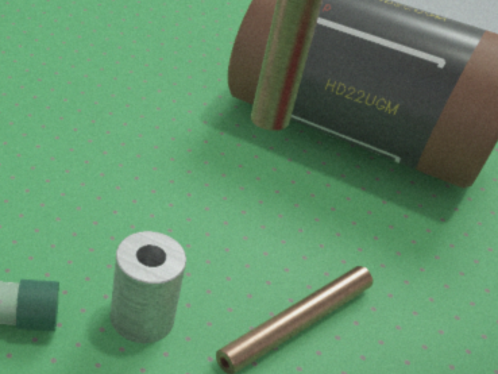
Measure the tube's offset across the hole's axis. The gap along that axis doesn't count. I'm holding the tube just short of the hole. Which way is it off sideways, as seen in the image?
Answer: Right.
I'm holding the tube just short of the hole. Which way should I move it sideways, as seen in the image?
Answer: Left.
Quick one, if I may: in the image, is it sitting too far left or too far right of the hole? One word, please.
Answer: right
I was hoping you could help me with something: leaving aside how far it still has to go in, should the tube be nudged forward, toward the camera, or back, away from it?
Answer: back
